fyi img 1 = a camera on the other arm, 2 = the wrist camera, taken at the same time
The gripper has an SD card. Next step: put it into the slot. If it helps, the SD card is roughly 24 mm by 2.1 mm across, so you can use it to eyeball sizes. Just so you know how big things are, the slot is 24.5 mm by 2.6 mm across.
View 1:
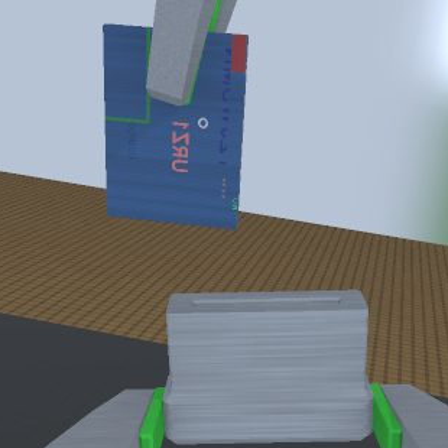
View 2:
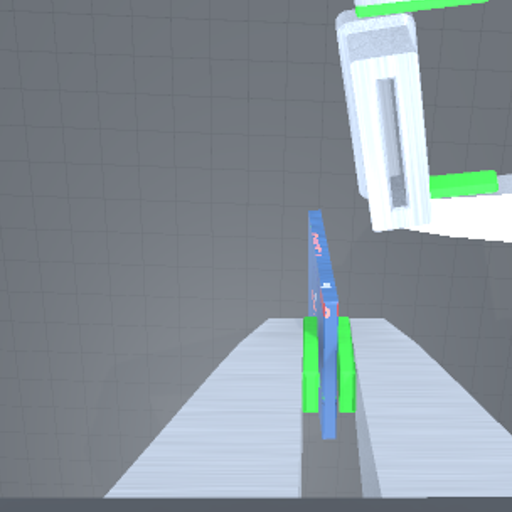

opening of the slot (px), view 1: (266, 301)
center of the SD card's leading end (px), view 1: (172, 221)
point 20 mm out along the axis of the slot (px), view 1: (265, 179)
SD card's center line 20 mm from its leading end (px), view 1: (174, 106)
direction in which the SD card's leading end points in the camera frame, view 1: [-0.06, 0.88, 0.46]
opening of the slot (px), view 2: (393, 147)
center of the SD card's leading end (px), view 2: (314, 272)
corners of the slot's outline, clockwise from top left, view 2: (378, 82), (393, 79), (407, 207), (393, 209)
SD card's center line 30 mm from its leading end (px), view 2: (328, 366)
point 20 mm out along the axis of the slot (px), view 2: (406, 202)
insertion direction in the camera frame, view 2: [-0.03, -0.56, 0.83]
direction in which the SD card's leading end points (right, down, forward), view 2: [-0.08, -0.48, 0.87]
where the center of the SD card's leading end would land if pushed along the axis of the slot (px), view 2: (312, 242)
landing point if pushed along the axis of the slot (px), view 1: (175, 275)
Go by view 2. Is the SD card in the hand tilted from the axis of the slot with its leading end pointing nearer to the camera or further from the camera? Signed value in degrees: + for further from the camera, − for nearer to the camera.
5
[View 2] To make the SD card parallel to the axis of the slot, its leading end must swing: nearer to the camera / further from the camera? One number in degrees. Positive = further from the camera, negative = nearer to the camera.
-5
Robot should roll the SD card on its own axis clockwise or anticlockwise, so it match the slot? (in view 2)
anticlockwise
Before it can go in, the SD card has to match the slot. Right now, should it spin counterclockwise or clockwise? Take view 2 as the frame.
counterclockwise
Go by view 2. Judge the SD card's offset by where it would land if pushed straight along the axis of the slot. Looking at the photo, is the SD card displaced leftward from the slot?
Yes
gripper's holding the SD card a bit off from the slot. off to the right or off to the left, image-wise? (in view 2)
to the left
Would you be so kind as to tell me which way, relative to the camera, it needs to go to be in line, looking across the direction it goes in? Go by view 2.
Toward the camera
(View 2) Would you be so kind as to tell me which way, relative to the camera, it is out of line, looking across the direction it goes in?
Away from the camera
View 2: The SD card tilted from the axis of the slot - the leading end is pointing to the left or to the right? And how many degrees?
left, 3 deg
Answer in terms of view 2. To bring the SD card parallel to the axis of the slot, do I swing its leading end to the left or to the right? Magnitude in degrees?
right, 3 deg
